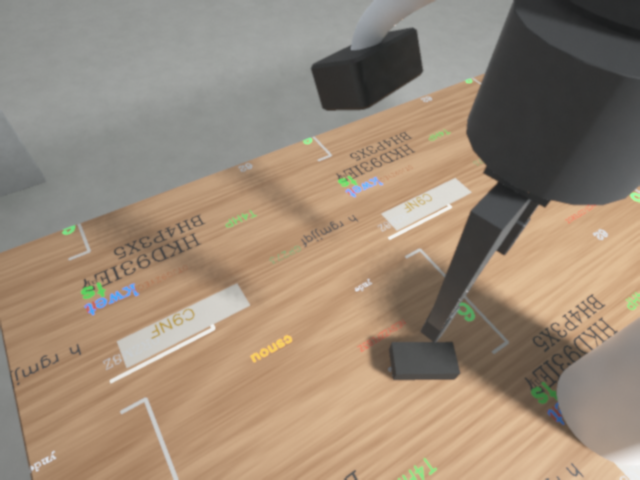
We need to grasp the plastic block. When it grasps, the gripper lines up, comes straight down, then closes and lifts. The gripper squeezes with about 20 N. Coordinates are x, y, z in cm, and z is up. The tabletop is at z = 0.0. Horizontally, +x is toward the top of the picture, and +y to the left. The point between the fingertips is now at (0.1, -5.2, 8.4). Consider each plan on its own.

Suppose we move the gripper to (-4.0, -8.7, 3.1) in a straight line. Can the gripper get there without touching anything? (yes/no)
yes

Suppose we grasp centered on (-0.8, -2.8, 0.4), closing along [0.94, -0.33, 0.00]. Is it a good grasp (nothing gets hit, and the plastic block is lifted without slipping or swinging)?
Yes.

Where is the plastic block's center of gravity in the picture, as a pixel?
(423, 360)

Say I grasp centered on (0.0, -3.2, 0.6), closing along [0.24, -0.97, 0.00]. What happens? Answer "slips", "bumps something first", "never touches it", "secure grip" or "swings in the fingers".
slips

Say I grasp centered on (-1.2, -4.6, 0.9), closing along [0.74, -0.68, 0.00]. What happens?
It's held firmly, and lifts cleanly.

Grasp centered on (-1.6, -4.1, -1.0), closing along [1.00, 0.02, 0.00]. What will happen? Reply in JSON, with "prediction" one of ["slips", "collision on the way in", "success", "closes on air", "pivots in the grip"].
{"prediction": "collision on the way in"}

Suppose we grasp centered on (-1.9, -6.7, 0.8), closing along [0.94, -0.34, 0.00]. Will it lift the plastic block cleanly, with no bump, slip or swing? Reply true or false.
false

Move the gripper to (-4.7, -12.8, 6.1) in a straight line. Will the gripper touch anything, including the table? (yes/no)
yes

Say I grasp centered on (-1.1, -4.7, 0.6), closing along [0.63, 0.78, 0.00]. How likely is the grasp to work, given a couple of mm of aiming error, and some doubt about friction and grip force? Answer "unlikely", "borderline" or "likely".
likely
